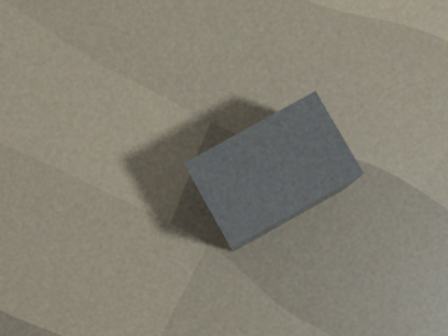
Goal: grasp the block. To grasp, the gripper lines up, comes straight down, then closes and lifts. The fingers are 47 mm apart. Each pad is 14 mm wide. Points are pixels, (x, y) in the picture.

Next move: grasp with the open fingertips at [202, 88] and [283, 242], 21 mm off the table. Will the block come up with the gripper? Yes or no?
Yes
